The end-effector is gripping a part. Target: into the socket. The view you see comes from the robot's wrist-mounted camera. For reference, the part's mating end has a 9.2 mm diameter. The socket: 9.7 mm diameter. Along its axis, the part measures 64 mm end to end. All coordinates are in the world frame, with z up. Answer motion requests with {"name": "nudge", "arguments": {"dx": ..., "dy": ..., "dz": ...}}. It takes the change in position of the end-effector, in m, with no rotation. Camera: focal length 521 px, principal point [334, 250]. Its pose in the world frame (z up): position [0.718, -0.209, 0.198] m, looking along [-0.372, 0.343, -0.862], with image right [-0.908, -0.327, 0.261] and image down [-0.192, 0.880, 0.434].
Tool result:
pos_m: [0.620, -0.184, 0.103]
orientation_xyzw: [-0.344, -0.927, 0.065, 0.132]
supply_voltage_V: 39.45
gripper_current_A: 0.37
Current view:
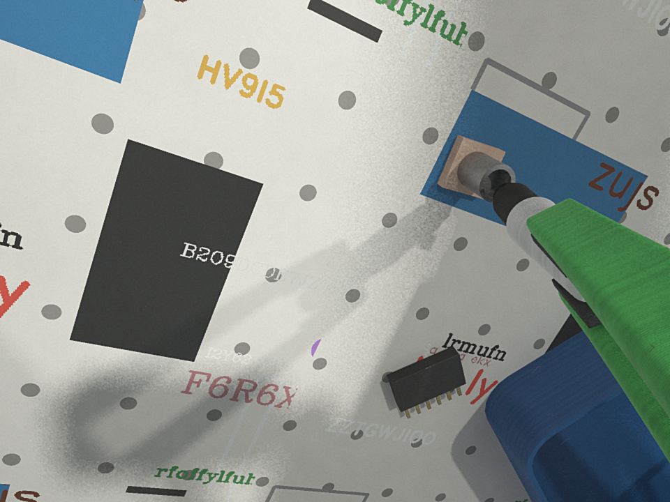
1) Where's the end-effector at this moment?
[0.620, -0.184, 0.103]

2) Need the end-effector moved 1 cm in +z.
{"name": "nudge", "arguments": {"dx": 0.000, "dy": 0.000, "dz": 0.010}}

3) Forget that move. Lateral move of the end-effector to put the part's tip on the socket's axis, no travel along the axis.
{"name": "nudge", "arguments": {"dx": 0.003, "dy": -0.002, "dz": 0.000}}
